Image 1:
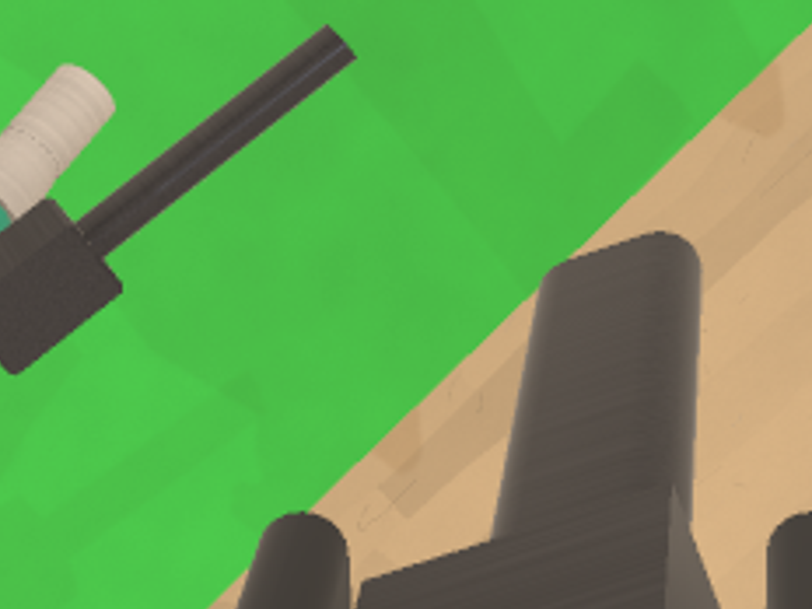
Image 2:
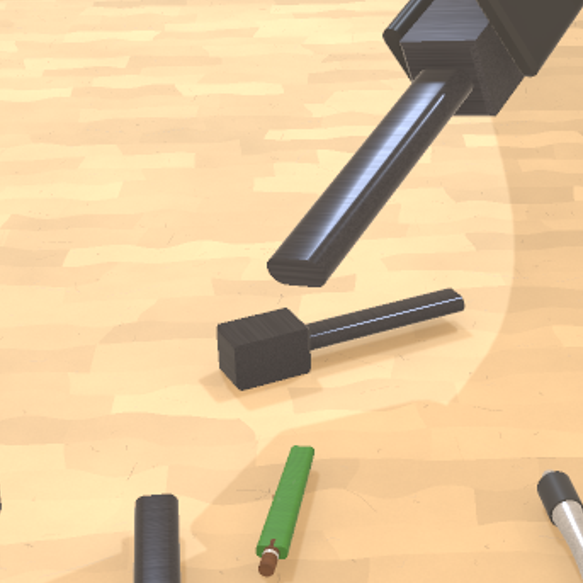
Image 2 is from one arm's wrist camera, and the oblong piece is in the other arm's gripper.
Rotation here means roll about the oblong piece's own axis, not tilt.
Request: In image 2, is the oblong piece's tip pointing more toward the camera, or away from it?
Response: Toward
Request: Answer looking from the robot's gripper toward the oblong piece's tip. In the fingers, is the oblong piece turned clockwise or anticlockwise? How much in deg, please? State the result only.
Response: 19° anticlockwise
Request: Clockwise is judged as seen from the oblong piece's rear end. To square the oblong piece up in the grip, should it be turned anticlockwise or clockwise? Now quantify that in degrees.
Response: 19° clockwise
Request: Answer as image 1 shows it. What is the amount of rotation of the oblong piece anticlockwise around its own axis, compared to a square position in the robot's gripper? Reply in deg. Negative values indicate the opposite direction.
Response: 19
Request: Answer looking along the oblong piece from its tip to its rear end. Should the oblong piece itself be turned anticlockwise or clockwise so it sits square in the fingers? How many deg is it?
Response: 19° anticlockwise
